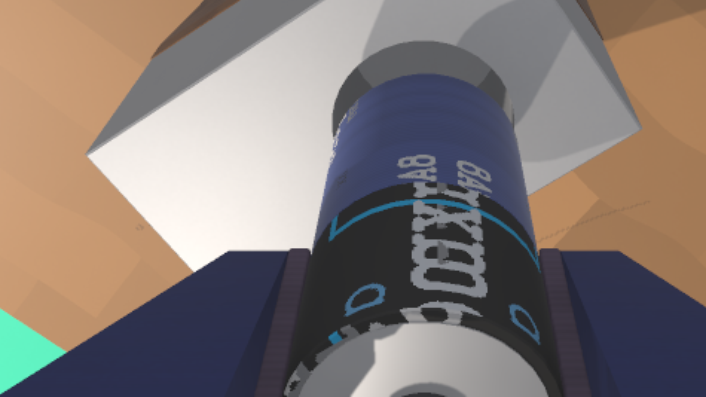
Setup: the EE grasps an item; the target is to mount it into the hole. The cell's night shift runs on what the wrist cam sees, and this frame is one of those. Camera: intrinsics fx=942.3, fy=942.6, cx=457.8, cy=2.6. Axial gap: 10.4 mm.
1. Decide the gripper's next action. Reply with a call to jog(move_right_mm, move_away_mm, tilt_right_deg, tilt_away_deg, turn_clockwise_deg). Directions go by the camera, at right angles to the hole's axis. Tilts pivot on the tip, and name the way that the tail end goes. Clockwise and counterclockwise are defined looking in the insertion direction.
jog(-0.4, 0.3, 0, 0, 0)

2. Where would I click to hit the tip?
(425, 157)

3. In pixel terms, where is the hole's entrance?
(423, 125)

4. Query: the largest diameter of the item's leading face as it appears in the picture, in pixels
186

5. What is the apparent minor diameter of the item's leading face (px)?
164

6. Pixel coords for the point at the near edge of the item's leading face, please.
(426, 72)

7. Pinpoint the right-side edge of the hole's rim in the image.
(514, 125)

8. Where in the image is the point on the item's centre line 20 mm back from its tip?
(425, 239)

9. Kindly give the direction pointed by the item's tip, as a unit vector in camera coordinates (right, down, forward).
[-0.03, -0.34, 0.94]

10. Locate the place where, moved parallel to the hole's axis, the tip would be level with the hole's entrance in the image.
(426, 123)

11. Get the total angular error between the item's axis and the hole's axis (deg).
0
